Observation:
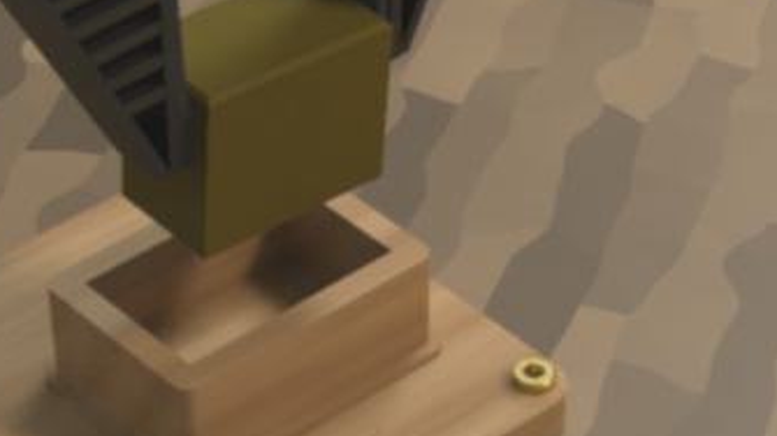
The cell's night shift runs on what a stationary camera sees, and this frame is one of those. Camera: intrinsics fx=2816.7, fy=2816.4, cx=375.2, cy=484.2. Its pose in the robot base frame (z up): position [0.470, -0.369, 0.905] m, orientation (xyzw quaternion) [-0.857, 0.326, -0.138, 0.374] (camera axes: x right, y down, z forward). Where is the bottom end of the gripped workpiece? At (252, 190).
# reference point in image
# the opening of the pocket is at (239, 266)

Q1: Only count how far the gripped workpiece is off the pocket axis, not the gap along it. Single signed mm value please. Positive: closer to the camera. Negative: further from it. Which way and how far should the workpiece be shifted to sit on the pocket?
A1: -3.7

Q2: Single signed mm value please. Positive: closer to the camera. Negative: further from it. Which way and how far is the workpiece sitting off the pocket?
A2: 3.7

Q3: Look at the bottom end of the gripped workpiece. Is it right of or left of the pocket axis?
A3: right

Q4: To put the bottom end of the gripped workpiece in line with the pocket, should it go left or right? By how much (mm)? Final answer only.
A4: left, 2.5 mm

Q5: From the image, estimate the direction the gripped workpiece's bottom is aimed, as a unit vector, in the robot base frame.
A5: [-0.06, 0.04, -1.00]

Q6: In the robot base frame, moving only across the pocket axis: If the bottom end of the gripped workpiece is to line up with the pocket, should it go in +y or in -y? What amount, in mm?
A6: +y, 4.5 mm

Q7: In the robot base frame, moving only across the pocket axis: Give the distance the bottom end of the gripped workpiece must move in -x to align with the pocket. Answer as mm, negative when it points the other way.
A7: -0.3

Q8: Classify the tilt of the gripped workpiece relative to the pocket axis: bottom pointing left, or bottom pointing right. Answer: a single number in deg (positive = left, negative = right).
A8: +3.9

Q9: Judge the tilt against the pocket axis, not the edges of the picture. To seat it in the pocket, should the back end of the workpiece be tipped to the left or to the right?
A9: left

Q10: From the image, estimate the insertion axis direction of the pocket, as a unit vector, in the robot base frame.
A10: [0.00, 0.00, -1.00]

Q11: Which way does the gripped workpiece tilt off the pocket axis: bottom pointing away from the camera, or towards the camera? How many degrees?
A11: towards, 0.4°

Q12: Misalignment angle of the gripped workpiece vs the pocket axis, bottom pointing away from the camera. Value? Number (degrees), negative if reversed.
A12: -0.4

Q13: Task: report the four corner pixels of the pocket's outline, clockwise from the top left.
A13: (84, 282), (285, 176), (392, 251), (189, 364)

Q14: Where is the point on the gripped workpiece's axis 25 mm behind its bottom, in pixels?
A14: (258, 42)

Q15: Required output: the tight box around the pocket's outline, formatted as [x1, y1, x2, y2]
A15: [84, 176, 392, 364]

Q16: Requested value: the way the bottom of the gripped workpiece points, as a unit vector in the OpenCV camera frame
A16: [-0.06, 0.74, 0.67]

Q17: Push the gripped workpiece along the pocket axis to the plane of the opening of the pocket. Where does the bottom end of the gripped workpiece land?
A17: (257, 281)
